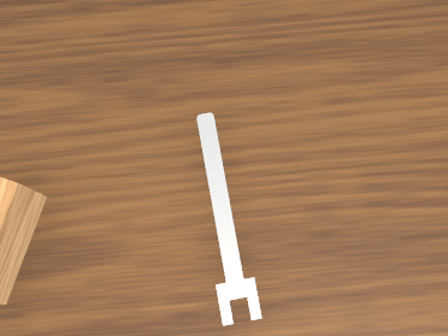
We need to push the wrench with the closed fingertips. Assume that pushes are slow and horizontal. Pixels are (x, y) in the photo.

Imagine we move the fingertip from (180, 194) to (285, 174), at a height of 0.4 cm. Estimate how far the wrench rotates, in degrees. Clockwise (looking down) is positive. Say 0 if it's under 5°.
42
